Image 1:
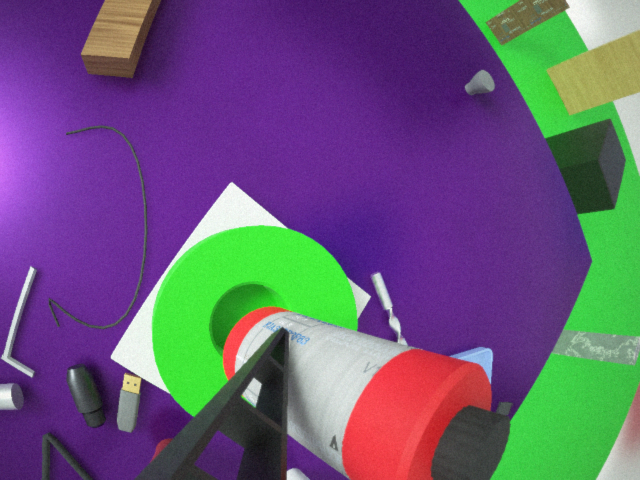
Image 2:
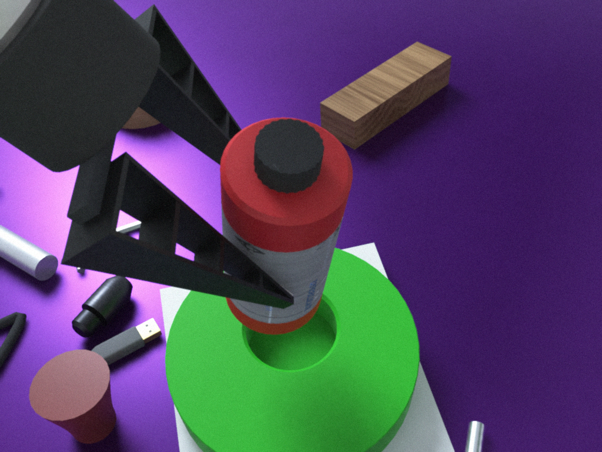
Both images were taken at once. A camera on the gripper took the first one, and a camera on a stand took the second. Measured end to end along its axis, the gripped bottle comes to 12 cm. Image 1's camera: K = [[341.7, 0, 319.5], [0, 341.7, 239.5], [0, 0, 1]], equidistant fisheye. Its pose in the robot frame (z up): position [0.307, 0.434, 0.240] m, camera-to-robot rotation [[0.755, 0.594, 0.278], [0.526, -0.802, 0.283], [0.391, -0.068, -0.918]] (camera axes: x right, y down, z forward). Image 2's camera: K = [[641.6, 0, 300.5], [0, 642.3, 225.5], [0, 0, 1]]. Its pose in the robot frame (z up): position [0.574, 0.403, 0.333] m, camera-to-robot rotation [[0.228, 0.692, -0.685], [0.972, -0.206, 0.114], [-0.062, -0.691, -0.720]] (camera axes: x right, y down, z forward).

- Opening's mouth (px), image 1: (253, 325)
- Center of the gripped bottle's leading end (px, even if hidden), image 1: (266, 353)
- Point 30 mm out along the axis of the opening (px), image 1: (270, 338)
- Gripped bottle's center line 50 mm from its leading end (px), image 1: (328, 386)
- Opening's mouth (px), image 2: (291, 326)
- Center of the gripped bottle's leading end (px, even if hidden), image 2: (273, 290)
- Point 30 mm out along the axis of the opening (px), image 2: (288, 298)
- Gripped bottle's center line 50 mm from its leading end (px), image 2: (278, 242)
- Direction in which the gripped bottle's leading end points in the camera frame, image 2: [-0.08, 0.51, 0.85]
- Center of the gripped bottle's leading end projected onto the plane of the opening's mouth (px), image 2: (278, 327)
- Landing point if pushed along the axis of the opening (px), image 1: (245, 334)

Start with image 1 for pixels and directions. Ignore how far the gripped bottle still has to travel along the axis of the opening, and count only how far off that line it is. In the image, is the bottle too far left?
Yes

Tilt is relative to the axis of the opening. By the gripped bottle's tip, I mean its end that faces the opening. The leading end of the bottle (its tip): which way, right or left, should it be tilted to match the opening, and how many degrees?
Right, 10°

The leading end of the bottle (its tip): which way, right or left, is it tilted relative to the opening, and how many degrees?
Left, 10°

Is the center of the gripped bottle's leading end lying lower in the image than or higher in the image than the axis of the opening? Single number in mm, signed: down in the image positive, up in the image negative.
+5

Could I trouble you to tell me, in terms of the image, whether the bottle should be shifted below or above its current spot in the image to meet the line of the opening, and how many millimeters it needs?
Above, 5 mm

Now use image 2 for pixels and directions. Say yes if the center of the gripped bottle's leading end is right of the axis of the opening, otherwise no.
No

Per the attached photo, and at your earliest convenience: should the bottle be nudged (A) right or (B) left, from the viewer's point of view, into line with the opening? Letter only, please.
A
